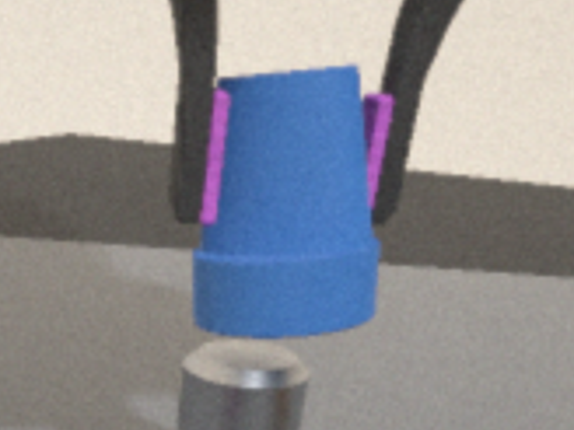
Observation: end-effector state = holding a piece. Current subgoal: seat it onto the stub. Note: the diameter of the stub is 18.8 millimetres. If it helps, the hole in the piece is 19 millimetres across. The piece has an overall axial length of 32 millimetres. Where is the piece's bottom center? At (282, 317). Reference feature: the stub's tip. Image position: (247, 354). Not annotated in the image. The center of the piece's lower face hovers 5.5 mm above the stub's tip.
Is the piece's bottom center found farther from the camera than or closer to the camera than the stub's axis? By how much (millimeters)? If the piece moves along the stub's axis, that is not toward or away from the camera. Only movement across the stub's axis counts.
Farther, 1.7 mm
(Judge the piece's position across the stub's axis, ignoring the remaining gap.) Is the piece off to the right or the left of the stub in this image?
The right
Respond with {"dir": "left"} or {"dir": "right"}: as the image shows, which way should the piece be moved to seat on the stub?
{"dir": "left"}
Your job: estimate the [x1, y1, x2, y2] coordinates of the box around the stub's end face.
[198, 339, 297, 370]
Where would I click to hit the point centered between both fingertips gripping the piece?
(279, 220)
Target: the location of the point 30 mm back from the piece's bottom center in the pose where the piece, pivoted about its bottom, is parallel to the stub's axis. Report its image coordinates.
(319, 85)
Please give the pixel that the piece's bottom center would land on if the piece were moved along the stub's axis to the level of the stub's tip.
(276, 354)
